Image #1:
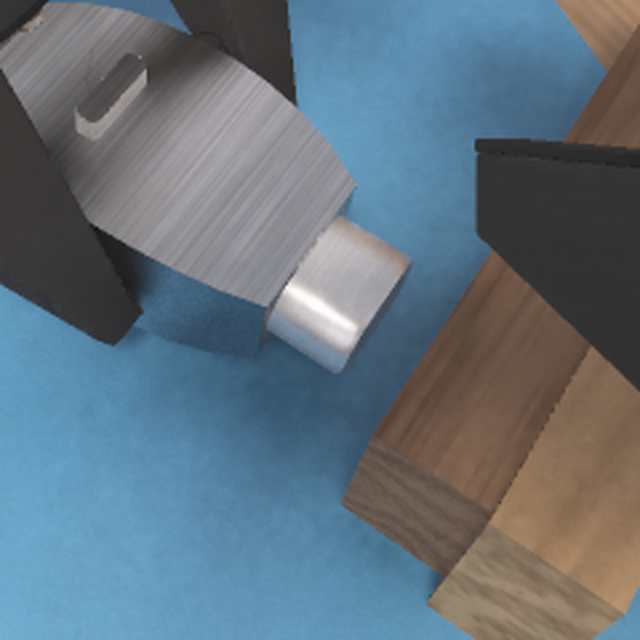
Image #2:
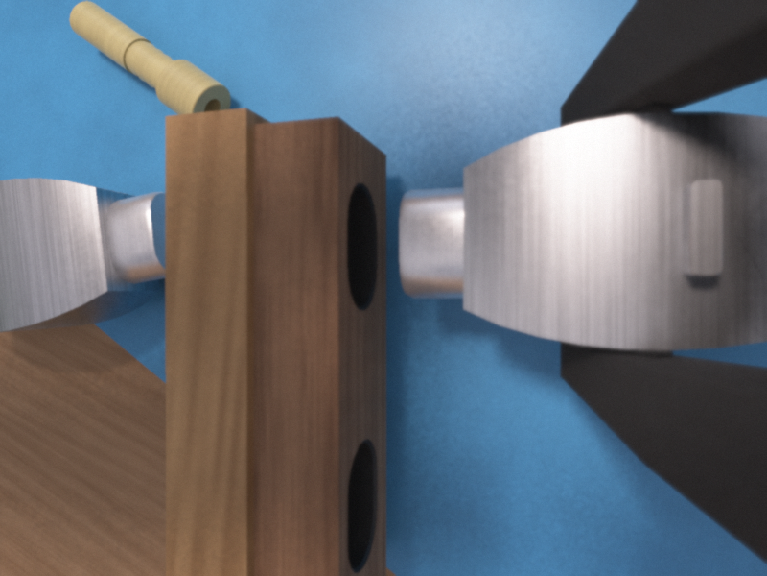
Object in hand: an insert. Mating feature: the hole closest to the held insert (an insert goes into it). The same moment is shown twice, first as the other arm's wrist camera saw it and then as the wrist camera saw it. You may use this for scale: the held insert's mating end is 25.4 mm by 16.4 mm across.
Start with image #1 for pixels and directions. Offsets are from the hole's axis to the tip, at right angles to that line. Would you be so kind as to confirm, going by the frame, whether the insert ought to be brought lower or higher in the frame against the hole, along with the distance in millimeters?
Higher, 1.3 mm
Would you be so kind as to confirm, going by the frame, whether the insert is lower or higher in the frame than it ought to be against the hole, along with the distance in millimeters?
Lower, 1.3 mm
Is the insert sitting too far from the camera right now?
Yes
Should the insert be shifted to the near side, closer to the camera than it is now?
Yes
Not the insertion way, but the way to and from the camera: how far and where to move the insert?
1.2 mm closer to the camera
